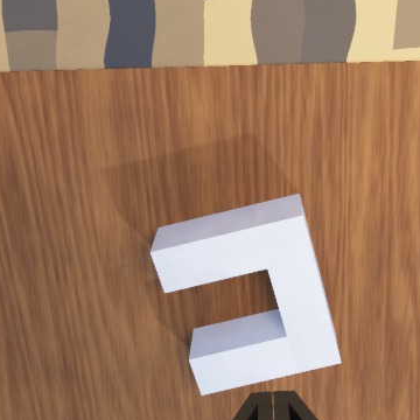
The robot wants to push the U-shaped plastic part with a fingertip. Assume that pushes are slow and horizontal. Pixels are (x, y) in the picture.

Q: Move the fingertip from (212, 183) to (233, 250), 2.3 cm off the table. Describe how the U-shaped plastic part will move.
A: It slides along with almost no turn.
